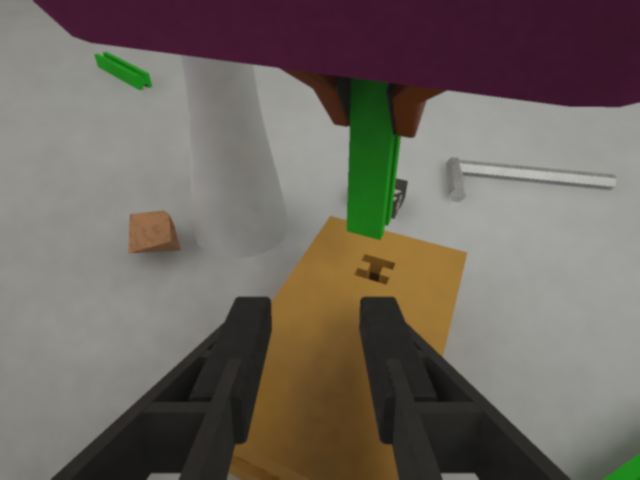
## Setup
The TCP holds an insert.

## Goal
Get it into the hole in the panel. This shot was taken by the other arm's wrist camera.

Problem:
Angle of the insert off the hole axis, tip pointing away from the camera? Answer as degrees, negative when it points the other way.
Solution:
0
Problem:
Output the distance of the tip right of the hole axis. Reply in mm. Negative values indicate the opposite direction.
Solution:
-3.7
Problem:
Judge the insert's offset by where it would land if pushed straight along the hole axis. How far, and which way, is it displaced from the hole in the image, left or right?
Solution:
3.7 mm left
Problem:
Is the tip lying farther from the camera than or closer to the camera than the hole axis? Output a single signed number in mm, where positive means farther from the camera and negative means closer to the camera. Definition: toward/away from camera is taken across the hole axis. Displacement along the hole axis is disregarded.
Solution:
0.7
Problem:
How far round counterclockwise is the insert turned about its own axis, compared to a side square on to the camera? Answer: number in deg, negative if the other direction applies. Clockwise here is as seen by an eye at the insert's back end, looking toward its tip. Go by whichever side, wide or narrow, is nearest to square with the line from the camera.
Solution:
-16
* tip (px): (369, 225)
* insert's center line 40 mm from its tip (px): (378, 102)
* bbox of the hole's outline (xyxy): [354, 254, 394, 284]
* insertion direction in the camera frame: [-0.01, 0.76, 0.65]
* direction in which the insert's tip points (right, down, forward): [0.02, 0.76, 0.64]
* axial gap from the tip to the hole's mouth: 18.0 mm
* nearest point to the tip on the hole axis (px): (380, 228)
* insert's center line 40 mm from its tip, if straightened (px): (382, 103)
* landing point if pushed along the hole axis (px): (364, 266)
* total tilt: 1°
